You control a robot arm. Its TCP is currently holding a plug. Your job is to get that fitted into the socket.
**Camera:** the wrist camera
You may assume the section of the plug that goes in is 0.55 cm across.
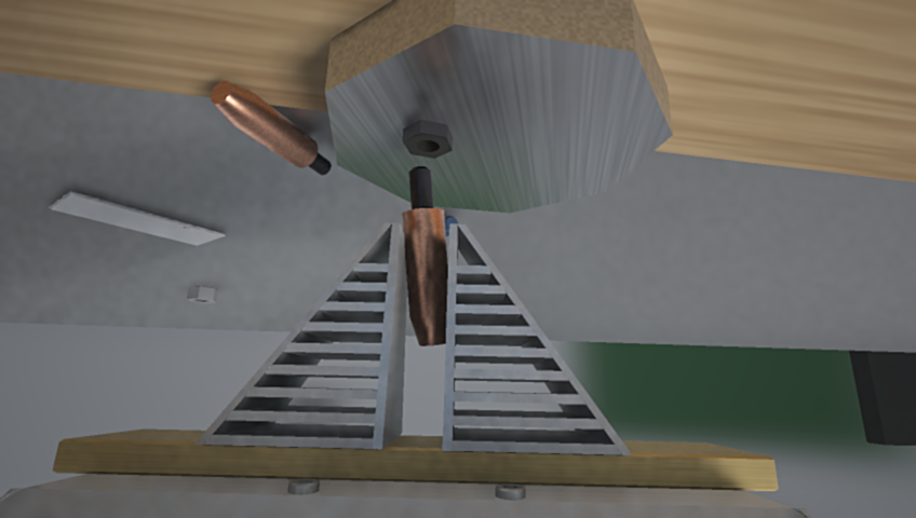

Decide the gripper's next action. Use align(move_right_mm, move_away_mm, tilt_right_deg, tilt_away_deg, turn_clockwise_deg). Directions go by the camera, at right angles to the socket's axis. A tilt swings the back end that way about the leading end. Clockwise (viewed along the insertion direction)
align(1.7, -0.6, -7, -10, 0)
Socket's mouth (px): (427, 146)
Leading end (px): (419, 168)
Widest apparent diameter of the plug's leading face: 16 px
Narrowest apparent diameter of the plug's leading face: 5 px
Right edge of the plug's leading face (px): (427, 168)
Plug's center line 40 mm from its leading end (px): (432, 332)
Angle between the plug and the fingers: 12°
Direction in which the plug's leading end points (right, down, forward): [-0.08, -0.99, 0.07]
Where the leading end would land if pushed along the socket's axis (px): (420, 146)
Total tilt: 12°
